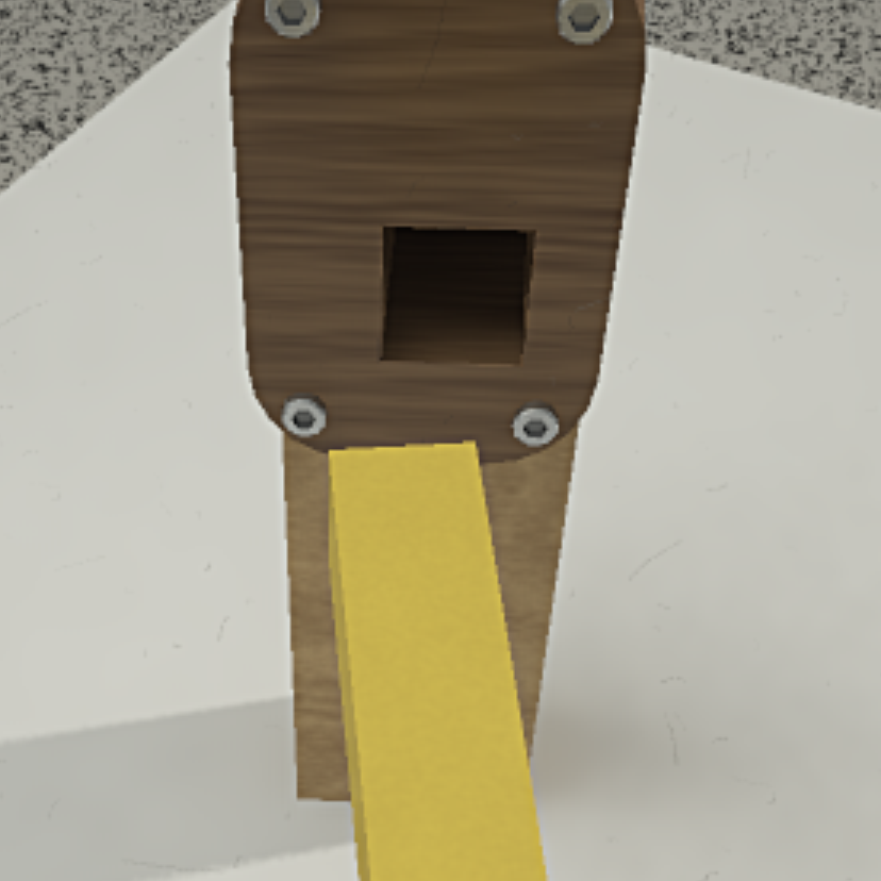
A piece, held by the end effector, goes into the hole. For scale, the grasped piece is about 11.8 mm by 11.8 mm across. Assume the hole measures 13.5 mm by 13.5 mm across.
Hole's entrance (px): [454, 299]
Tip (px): [399, 503]
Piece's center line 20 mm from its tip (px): [422, 685]
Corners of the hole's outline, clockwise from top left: [383, 227], [535, 232], [521, 366], [380, 361]
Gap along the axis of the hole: 27.4 mm
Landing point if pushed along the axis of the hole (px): [418, 302]
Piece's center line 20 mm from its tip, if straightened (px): [382, 679]
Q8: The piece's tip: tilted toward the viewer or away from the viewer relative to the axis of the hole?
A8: Toward
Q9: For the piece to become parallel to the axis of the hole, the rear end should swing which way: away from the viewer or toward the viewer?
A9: Toward
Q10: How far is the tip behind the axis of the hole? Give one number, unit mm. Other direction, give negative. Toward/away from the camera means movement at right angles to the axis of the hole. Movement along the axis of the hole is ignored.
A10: +0.5
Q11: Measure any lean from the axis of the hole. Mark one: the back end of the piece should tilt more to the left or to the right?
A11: left
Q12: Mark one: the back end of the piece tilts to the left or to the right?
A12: right
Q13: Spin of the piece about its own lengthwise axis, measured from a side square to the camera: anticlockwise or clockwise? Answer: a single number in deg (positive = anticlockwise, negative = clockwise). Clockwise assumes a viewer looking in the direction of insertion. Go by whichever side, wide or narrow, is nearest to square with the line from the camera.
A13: -8
